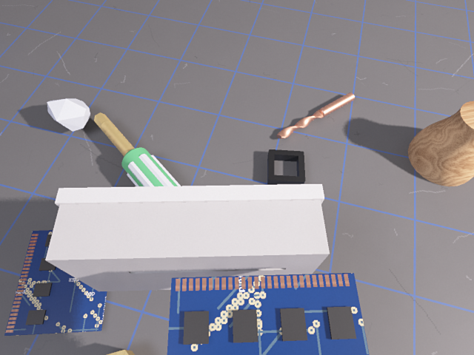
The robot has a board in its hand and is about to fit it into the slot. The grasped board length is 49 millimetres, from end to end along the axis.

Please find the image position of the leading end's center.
(263, 275)
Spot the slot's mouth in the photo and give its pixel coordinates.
(208, 270)
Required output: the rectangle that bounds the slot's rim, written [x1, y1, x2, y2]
[128, 268, 286, 273]
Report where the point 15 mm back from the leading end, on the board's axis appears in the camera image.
(266, 328)
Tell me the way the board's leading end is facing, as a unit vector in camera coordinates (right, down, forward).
[-0.03, -0.89, 0.46]
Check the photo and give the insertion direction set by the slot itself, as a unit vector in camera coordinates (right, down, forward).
[-0.03, -0.87, 0.50]
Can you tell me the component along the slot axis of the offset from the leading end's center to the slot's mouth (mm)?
6.6
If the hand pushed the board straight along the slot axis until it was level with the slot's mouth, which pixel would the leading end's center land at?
(261, 254)
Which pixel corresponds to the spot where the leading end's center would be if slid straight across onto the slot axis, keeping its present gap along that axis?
(208, 289)
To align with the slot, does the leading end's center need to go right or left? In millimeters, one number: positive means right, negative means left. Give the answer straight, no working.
-18.6
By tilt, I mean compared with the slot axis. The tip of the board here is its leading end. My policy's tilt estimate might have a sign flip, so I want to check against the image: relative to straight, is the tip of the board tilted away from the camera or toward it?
The tip is tilted toward the camera.
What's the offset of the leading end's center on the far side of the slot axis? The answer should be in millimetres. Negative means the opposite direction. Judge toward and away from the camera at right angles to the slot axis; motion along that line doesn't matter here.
-18.4
